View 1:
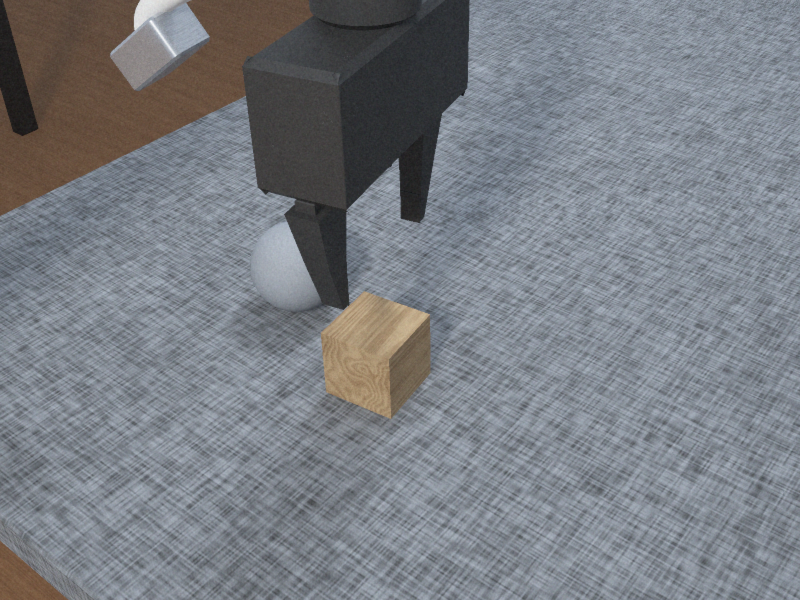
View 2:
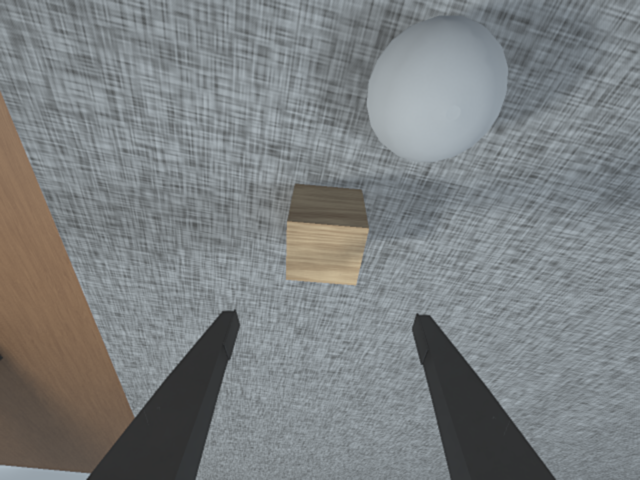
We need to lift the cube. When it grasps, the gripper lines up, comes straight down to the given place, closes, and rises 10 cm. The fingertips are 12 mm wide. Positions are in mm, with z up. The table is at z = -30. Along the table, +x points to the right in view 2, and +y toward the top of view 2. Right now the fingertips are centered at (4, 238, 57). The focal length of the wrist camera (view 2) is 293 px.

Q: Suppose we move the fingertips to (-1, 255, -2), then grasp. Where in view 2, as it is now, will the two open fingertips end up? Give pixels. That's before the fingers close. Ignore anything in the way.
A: (249, 217) and (387, 219)

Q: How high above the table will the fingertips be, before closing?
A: 28 mm

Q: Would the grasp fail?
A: No
